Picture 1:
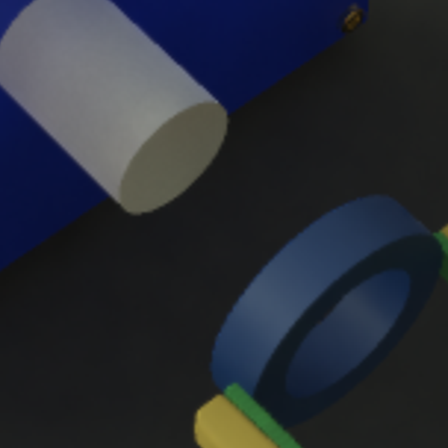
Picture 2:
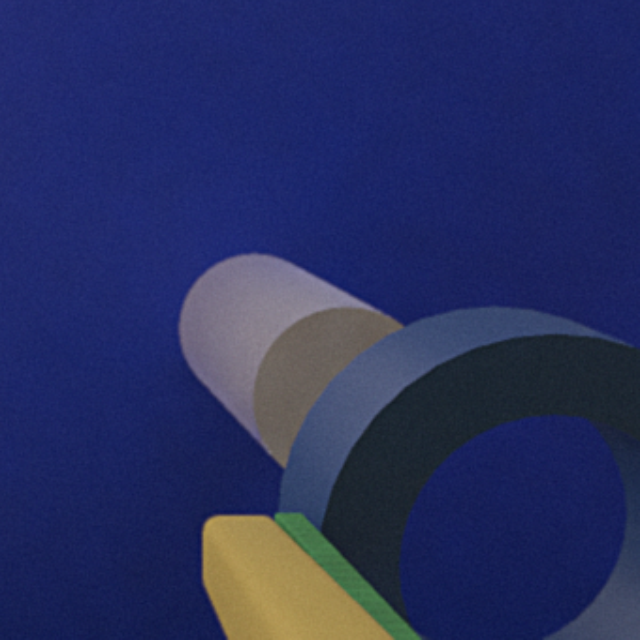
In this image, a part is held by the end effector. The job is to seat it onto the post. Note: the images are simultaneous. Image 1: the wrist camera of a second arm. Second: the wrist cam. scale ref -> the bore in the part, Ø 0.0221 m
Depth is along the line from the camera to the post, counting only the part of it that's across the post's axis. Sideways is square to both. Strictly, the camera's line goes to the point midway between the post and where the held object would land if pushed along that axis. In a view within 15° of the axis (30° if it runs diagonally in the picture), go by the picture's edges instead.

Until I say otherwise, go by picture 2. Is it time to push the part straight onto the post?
Yes. It's lined up and straight, so push it straight on.
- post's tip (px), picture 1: (173, 158)
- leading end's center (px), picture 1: (307, 293)
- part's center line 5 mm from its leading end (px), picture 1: (332, 318)
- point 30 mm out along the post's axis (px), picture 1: (320, 300)
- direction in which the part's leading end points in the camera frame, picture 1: [-0.63, -0.60, 0.49]
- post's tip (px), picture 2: (345, 398)
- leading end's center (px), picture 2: (488, 516)
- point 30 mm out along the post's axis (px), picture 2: (511, 526)
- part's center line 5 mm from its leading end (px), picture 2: (526, 545)
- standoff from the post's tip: 28.0 mm
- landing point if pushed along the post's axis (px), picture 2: (339, 399)
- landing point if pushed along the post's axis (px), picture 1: (170, 160)
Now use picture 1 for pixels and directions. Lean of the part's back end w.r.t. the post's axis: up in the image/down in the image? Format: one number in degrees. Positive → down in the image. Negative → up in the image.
0
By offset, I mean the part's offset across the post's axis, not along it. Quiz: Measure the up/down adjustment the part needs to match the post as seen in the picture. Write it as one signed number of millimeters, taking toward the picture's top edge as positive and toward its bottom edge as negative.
+0.6 mm
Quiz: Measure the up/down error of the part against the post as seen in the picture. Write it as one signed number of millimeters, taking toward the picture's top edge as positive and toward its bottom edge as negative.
-0.6 mm
